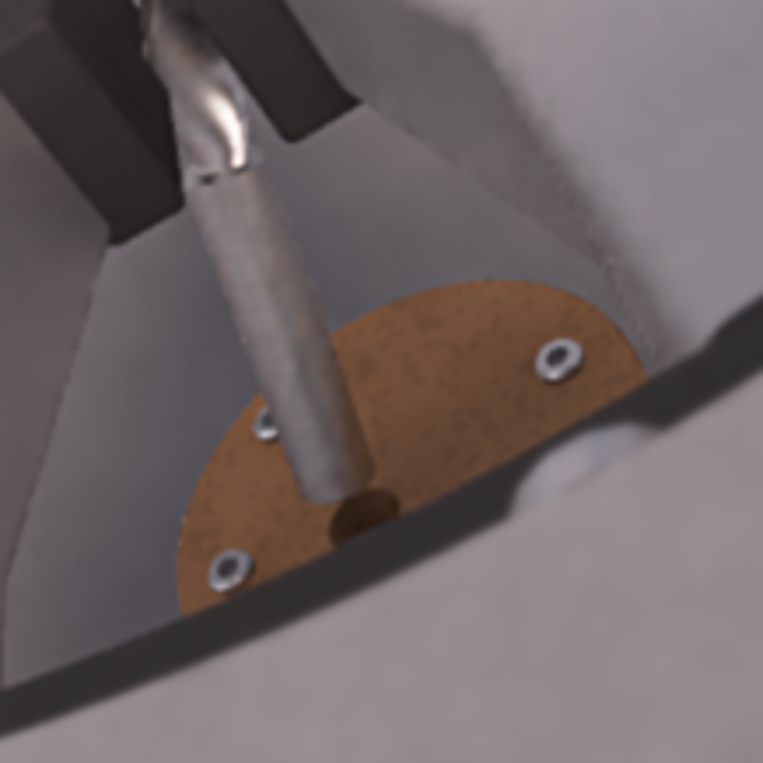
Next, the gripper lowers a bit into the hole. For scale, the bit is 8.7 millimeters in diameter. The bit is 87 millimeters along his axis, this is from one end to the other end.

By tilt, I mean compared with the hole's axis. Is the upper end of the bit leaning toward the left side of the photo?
No
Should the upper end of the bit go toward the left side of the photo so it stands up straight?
Yes
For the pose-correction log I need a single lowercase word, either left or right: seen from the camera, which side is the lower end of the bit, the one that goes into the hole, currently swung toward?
left
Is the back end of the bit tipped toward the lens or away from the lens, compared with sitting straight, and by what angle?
Away from the lens, 10°
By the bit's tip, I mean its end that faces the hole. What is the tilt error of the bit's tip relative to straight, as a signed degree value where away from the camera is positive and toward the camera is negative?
-10°
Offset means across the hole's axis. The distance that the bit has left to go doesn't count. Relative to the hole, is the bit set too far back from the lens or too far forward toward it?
Too far back from the lens, 0.9 mm.
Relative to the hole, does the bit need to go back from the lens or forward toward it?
Forward toward the lens, 0.9 mm.
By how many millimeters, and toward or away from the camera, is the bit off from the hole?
0.9 mm away from the camera.
